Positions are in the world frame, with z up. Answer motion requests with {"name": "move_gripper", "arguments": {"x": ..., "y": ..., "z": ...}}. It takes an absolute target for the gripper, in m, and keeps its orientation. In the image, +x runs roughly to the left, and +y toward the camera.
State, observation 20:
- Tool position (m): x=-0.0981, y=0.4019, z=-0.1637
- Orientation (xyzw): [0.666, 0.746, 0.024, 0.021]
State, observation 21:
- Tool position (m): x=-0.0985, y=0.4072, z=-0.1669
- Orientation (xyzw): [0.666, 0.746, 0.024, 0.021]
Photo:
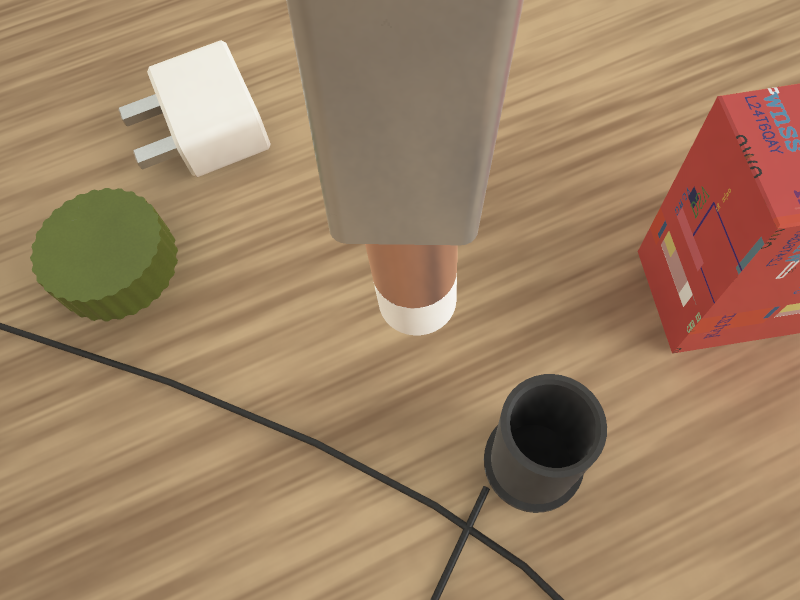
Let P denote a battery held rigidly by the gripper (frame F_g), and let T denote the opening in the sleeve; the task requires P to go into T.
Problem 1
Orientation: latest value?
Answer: [0.666, 0.746, 0.024, 0.021]
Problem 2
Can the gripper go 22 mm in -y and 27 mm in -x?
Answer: {"name": "move_gripper", "arguments": {"x": -0.1255, "y": 0.3852, "z": -0.1669}}
